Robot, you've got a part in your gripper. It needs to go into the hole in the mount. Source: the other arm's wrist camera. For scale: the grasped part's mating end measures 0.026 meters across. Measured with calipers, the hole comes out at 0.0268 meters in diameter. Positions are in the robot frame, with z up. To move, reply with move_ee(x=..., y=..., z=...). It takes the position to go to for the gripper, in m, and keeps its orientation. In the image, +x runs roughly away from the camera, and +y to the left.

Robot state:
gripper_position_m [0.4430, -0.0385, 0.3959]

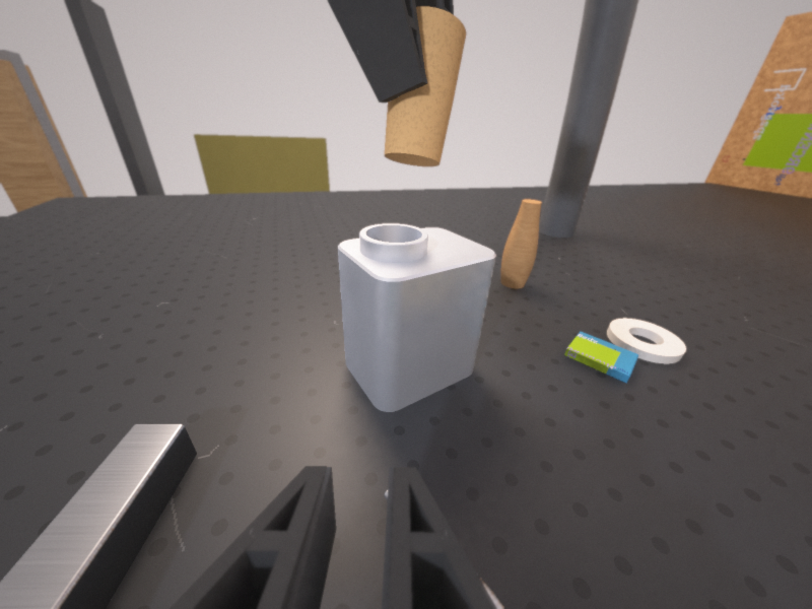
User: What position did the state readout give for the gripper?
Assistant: [0.4430, -0.0385, 0.3959]

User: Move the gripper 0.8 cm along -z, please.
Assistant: move_ee(x=0.4430, y=-0.0385, z=0.3879)
